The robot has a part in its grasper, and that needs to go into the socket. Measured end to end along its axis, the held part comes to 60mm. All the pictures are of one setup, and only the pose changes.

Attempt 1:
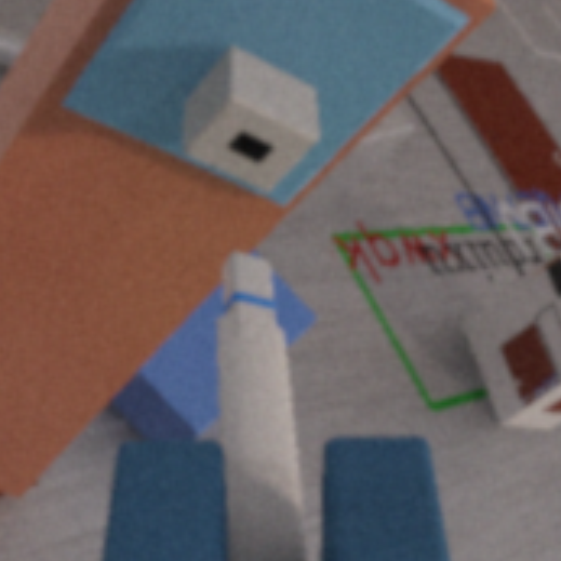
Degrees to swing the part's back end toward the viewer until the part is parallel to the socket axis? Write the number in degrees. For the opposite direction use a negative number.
-1

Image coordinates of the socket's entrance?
(250, 147)

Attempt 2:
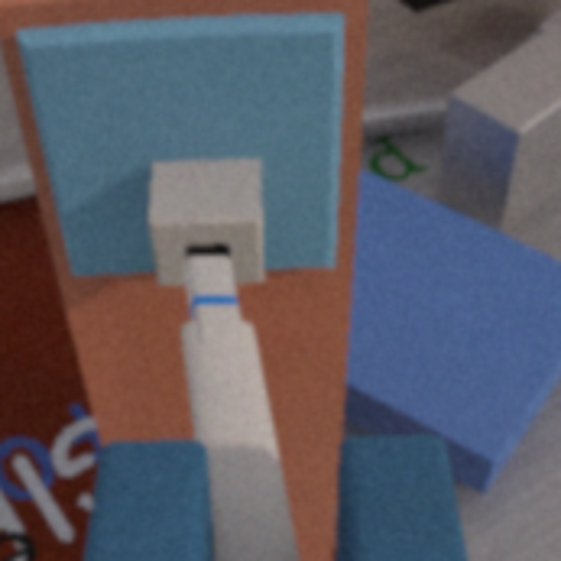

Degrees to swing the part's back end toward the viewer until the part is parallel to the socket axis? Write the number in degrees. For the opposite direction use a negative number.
-1

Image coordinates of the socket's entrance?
(207, 254)

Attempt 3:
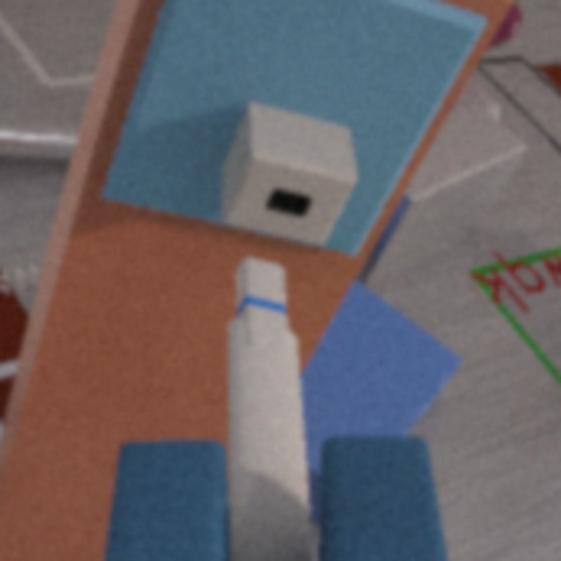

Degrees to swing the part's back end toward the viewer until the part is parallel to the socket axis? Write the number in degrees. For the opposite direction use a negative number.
1

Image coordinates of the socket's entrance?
(289, 202)

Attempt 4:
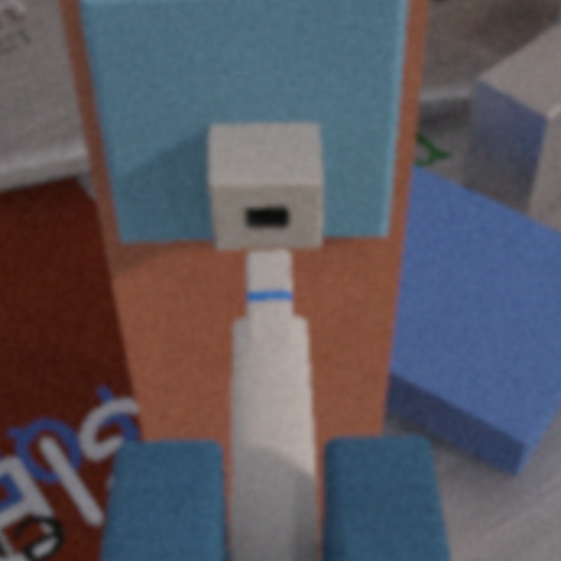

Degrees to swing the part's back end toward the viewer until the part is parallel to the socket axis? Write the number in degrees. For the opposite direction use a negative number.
0

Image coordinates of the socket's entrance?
(267, 217)
